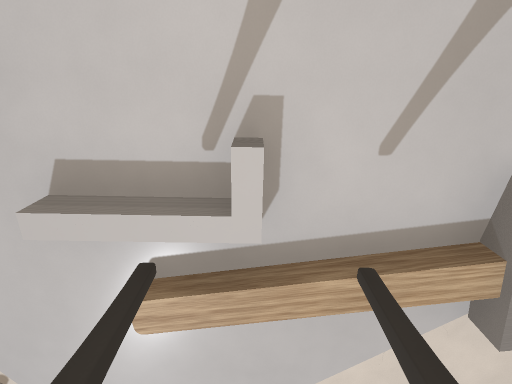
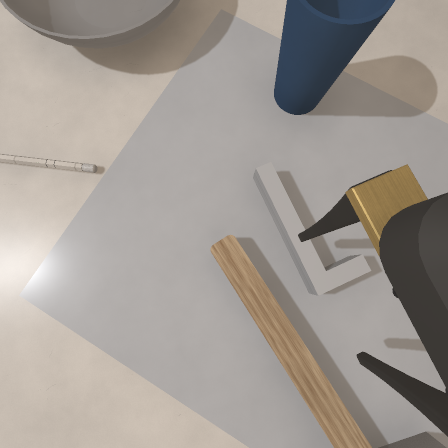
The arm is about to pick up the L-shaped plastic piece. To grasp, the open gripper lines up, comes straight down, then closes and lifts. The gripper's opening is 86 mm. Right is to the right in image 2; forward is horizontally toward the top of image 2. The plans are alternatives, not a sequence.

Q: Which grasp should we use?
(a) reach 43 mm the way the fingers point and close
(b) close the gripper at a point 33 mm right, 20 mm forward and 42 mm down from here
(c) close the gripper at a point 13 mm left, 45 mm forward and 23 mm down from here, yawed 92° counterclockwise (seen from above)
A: (b)

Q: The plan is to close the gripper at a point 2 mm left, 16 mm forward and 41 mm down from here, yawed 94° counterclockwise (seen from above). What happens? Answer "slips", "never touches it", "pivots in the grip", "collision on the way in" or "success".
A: collision on the way in

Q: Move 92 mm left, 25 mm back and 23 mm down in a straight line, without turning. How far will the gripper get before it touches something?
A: All the way
